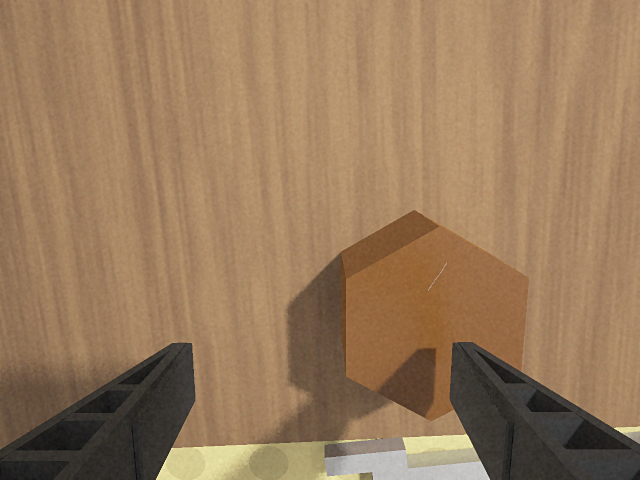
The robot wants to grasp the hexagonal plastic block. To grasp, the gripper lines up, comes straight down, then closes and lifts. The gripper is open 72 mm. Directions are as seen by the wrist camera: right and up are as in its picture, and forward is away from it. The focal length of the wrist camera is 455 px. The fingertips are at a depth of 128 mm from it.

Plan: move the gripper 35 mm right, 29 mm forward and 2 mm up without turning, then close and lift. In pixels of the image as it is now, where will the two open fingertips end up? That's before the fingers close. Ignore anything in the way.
(318, 341) and (527, 340)

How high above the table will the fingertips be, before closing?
21 mm

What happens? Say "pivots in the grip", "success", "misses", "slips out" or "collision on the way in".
success
